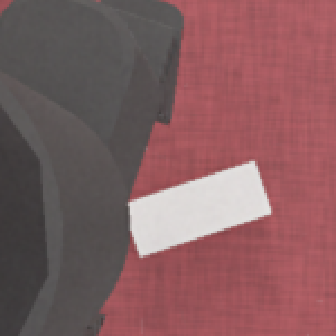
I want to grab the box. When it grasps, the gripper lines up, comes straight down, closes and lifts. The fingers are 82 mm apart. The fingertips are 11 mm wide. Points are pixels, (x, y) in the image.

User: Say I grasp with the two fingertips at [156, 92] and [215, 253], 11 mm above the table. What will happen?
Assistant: It's held firmly, and lifts cleanly.
